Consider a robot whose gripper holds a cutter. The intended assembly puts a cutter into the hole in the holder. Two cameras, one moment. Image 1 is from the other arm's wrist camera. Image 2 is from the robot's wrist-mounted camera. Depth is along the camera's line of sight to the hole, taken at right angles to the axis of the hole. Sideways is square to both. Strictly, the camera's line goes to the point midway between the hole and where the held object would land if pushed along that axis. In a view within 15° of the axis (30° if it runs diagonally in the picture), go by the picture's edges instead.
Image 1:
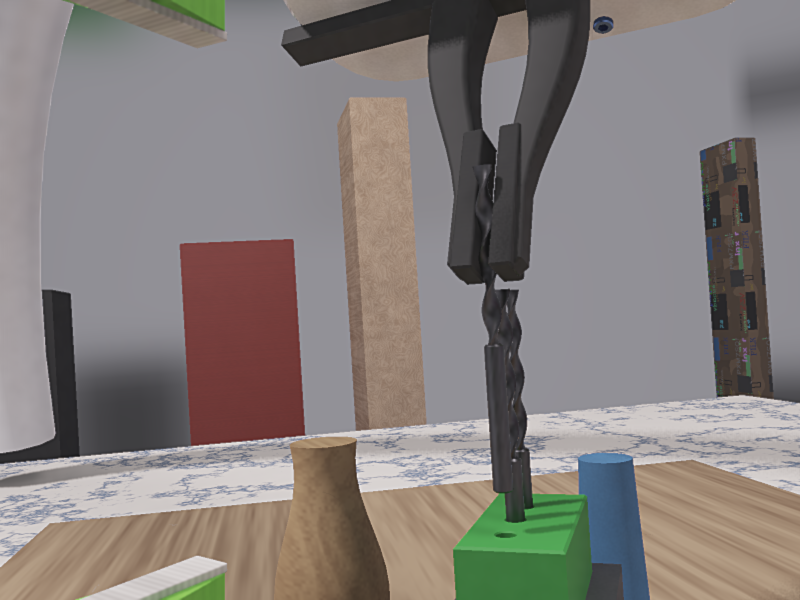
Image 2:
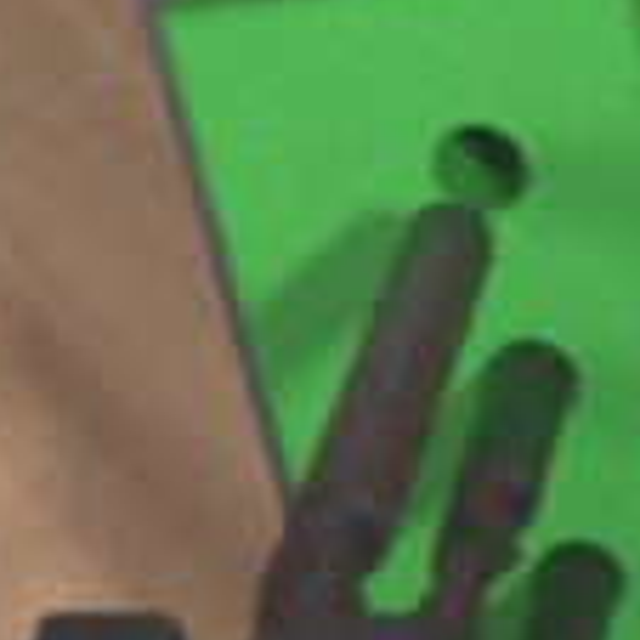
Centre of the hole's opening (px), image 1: [505, 534]
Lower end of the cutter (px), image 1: [503, 491]
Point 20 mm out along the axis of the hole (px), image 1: [499, 436]
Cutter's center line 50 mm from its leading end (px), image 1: [487, 247]
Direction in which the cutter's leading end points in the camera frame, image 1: [0.06, 1.00, -0.02]
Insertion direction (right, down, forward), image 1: [0.06, 1.00, -0.02]
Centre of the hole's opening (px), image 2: [479, 171]
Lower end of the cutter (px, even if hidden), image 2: [451, 240]
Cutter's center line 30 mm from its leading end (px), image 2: [336, 538]
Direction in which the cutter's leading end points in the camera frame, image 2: [0.00, -0.52, 0.85]
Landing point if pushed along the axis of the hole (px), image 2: [478, 171]
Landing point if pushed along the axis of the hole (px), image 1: [506, 534]
